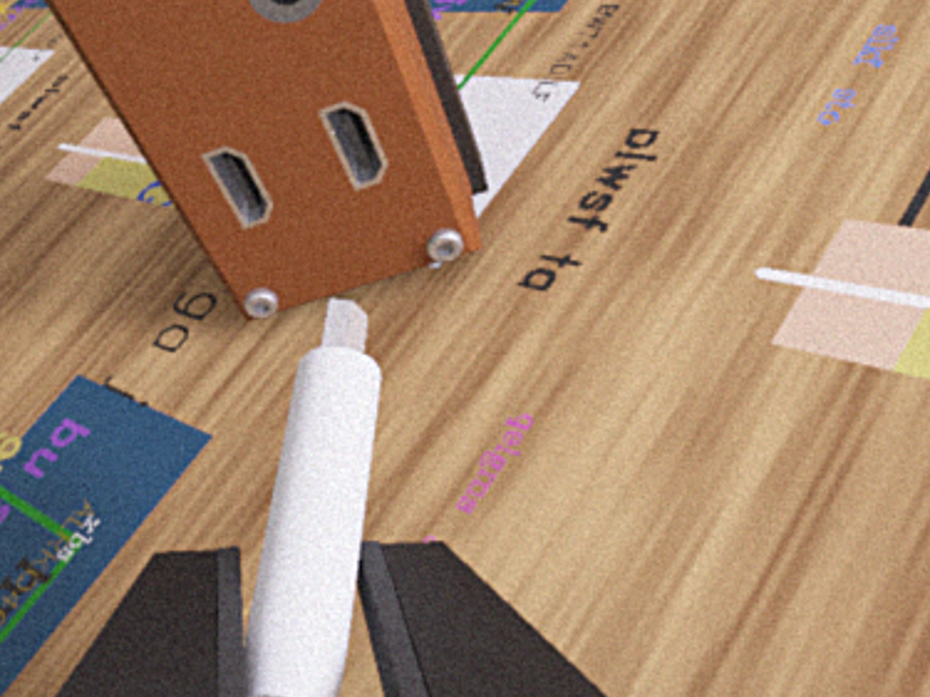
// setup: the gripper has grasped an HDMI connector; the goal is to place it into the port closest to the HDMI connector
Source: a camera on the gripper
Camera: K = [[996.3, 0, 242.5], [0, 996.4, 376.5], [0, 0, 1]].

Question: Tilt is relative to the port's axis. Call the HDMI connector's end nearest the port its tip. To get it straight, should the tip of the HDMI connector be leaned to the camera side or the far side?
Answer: Lean it 3.0° to the far side.
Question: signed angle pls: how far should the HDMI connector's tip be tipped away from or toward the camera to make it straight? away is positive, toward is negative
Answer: +3.0°
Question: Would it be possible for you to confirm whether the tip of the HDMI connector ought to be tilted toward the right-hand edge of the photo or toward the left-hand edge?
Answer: It ought to be tilted toward the left-hand edge.
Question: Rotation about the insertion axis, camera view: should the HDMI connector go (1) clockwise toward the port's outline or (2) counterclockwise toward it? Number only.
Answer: 2
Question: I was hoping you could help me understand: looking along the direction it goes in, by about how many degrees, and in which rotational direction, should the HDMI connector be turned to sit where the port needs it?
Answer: 24.0° counterclockwise
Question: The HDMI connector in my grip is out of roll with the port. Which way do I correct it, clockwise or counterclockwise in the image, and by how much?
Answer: Counterclockwise, by 24.0°.
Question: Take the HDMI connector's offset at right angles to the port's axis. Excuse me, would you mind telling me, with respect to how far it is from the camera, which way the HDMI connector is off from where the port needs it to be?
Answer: Too near the camera
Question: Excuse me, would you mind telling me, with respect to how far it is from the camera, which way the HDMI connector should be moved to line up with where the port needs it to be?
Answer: Farther from the camera
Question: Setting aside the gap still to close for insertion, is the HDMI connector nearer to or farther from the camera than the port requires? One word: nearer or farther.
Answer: nearer
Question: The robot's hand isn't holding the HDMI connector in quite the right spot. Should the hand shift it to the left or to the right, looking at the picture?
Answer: It should shift it to the right.
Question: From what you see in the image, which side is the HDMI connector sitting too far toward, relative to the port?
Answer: The left
